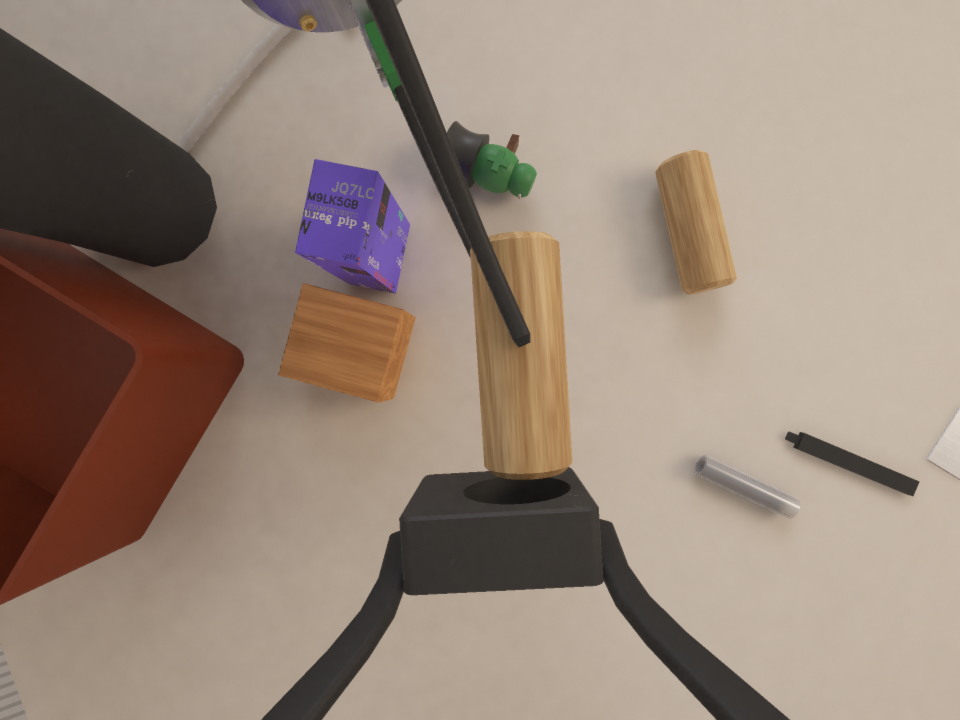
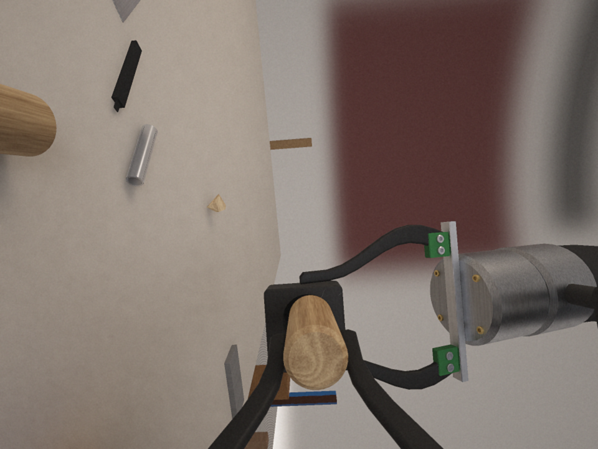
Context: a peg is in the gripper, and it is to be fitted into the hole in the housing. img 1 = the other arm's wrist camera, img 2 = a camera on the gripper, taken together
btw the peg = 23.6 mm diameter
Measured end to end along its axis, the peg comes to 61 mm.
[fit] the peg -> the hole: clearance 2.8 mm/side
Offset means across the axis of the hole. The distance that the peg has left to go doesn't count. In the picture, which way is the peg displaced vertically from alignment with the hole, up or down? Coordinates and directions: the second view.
Up
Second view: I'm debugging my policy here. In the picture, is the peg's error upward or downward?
Upward
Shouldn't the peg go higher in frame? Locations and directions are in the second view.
No
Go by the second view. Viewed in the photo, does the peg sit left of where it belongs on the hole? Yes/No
No
